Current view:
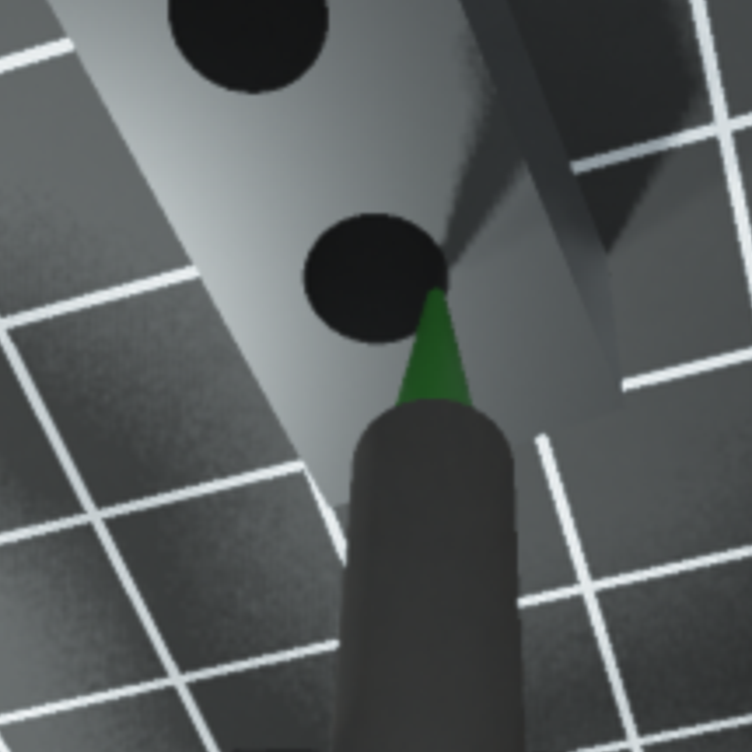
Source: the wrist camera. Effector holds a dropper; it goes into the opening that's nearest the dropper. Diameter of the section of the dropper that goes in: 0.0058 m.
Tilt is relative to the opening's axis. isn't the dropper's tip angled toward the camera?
no

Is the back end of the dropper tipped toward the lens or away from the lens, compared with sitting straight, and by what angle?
Toward the lens, 2°

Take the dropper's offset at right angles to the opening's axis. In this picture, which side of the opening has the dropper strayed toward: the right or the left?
It has strayed toward the right.

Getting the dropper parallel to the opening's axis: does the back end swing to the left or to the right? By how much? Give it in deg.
0 deg

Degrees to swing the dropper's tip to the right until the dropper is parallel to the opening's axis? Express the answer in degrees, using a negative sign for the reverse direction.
0
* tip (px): [436, 297]
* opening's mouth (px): [376, 280]
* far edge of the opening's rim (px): [374, 344]
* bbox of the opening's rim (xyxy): [303, 213, 449, 344]
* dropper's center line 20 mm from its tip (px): [432, 468]
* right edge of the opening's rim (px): [449, 282]
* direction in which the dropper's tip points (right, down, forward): [0.02, -0.65, 0.76]
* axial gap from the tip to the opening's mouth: 2 mm
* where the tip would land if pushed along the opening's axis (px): [436, 281]
